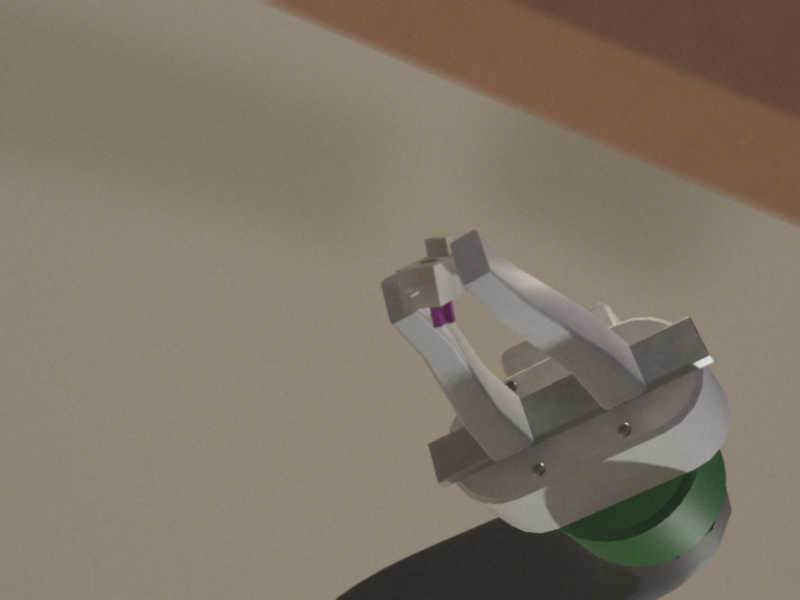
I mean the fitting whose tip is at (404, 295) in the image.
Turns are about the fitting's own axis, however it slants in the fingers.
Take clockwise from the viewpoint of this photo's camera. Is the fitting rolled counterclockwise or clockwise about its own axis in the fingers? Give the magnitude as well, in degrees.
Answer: Clockwise, 20.1°
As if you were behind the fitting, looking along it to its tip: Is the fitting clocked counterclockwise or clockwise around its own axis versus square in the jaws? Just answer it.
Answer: Counterclockwise
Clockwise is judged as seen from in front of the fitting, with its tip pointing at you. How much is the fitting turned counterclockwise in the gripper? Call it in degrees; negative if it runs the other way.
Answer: -20.1
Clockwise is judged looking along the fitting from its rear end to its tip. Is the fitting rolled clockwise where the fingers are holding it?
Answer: No
